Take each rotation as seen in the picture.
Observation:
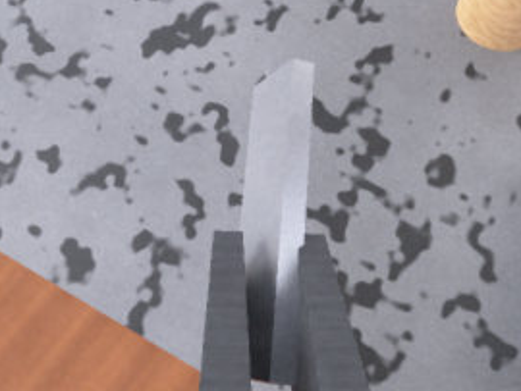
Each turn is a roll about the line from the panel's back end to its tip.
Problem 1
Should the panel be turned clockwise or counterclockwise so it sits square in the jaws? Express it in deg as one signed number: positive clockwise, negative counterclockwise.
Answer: -18.5
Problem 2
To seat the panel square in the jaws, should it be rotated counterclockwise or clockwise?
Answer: Counterclockwise
